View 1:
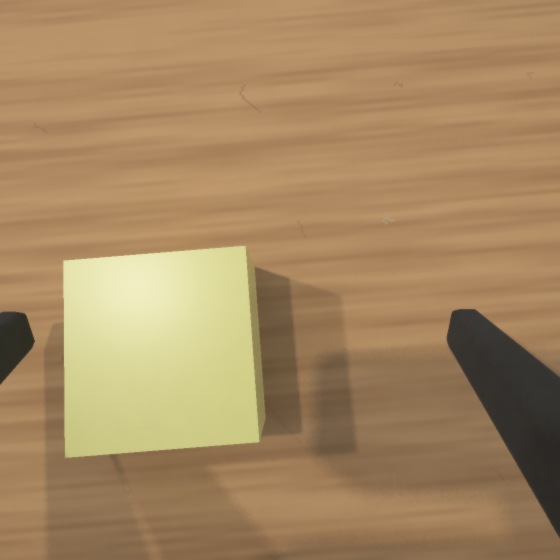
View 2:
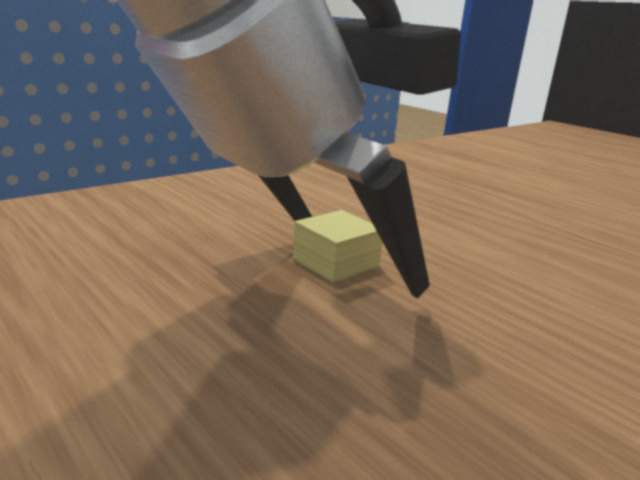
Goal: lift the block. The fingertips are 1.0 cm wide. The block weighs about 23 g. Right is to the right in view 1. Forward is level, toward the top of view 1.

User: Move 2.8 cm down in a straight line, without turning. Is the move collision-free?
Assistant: No
